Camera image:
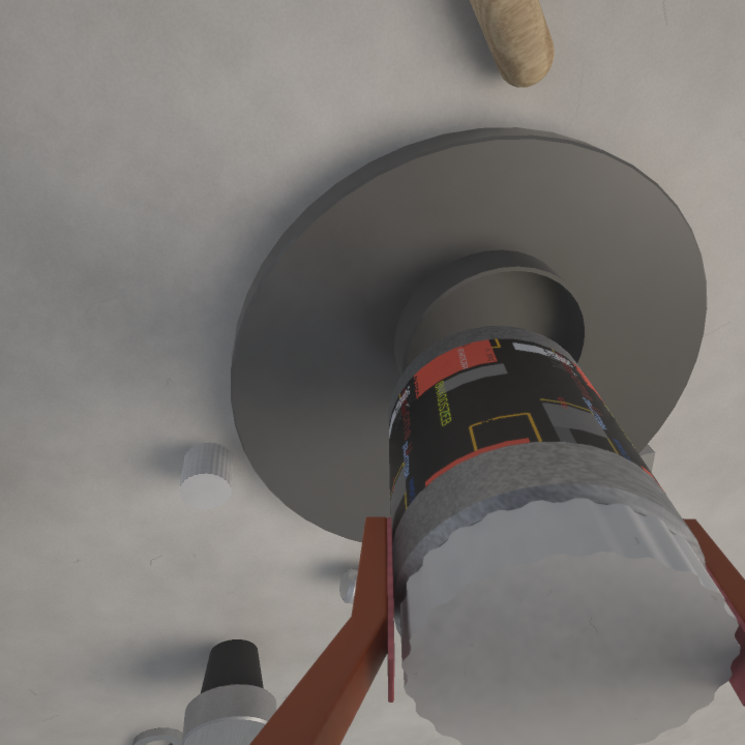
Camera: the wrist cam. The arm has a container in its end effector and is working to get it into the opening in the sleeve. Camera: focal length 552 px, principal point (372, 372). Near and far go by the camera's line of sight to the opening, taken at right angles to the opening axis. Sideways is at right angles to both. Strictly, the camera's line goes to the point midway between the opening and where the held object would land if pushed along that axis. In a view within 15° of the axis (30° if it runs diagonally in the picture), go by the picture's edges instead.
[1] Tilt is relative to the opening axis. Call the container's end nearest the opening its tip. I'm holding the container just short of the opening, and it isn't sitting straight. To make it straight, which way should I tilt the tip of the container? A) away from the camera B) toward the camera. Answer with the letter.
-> B

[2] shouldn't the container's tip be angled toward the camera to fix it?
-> yes

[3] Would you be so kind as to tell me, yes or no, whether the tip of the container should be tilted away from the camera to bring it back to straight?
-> No

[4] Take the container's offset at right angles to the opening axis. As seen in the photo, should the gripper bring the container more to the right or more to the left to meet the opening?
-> It should bring it more to the right.

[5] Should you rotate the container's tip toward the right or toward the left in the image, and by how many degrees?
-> Toward the left, 6°

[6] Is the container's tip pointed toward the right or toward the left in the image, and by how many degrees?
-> Toward the right, 6°
